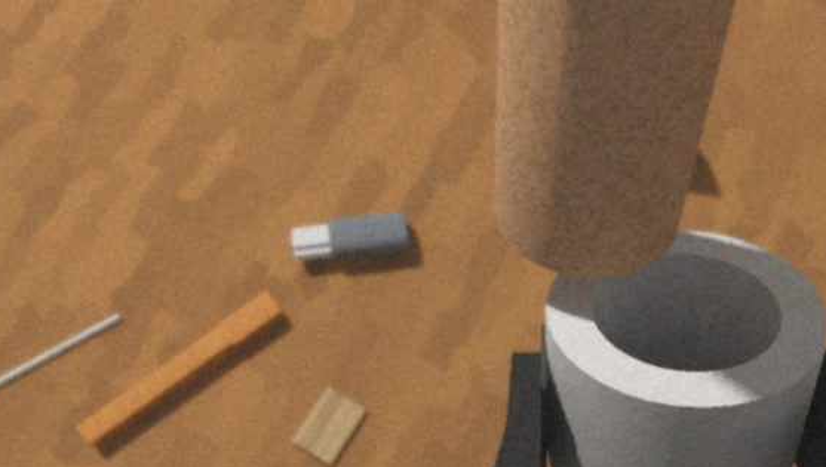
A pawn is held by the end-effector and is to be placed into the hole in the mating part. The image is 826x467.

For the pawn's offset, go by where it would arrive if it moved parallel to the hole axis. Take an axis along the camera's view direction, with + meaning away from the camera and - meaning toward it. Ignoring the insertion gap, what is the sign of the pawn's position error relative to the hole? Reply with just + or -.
+

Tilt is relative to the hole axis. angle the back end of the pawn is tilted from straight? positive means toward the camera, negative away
+10°

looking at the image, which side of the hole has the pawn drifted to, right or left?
left

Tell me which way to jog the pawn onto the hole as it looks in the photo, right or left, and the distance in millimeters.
Right, 15.4 millimeters

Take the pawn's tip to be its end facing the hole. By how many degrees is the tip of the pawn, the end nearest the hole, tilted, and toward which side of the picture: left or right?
5° to the left

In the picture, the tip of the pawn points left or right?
left
